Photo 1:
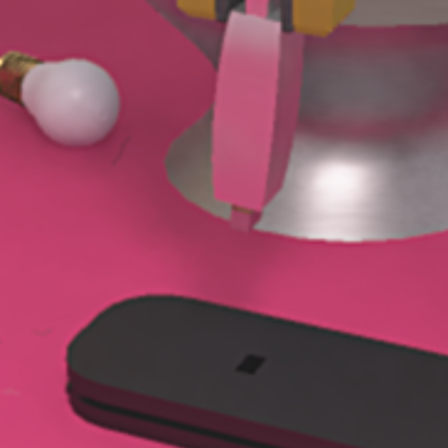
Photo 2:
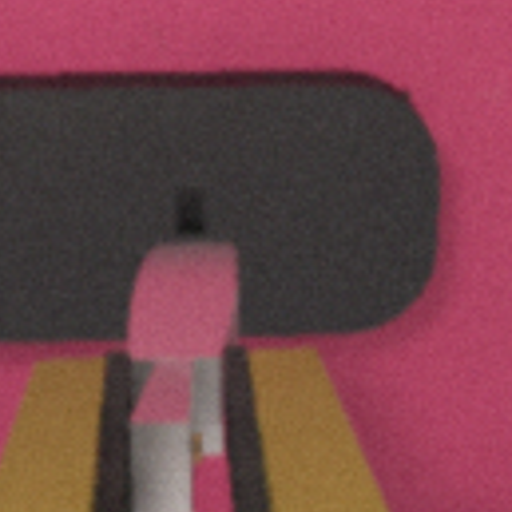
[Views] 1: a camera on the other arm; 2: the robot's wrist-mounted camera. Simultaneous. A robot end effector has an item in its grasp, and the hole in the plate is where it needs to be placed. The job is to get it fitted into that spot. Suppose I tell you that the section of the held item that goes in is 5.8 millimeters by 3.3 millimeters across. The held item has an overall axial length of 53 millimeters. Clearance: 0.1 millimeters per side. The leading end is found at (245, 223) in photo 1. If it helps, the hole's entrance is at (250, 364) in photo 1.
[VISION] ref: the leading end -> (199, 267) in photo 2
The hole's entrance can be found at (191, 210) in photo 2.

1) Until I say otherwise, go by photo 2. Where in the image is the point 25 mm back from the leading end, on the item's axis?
(184, 357)

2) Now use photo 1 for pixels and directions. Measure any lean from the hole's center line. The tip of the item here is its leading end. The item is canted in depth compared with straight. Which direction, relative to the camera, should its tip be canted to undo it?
Toward the camera

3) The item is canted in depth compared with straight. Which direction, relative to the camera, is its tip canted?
Away from the camera

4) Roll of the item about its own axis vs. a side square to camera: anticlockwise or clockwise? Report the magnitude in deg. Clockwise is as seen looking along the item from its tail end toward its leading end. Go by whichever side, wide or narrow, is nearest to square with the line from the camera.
Unclear from this view: probably between 31.0° clockwise and 1.0° anticlockwise. A closer look or another angle would help.

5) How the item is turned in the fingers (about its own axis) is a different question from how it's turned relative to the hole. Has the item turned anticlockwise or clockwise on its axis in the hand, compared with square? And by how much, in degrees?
0.0°

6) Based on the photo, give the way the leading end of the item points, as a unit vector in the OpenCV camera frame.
[-0.11, 0.84, 0.53]

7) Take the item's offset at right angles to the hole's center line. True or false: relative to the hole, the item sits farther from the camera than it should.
False

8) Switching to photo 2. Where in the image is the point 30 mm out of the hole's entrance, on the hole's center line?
(197, 296)

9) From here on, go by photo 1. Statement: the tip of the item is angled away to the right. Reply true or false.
false

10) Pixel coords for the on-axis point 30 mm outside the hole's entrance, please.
(253, 204)

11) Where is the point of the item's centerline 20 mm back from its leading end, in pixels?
(257, 108)

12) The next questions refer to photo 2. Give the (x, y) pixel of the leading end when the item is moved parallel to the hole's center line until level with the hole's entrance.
(193, 192)

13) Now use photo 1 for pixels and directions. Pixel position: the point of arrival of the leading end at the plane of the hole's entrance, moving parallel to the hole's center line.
(243, 370)

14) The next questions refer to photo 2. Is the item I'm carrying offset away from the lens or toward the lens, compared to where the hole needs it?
It's offset toward the lens.

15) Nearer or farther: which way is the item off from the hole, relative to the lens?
Nearer
